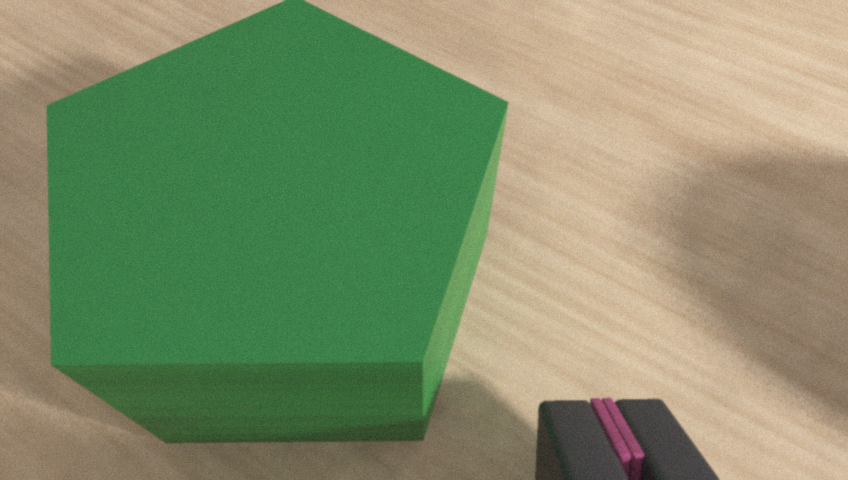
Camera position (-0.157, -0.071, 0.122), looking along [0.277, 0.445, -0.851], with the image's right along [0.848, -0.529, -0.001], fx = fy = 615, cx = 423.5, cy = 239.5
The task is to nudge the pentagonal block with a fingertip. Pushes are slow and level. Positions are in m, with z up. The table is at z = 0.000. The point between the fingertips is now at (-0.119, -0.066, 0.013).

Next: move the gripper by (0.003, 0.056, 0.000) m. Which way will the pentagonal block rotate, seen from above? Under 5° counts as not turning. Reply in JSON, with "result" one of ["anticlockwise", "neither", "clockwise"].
{"result": "anticlockwise"}

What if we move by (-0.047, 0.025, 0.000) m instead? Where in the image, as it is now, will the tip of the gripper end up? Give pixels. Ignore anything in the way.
(288, 468)

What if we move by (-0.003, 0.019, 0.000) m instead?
(519, 366)

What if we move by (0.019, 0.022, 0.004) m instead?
(603, 285)

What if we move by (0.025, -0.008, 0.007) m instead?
(748, 396)
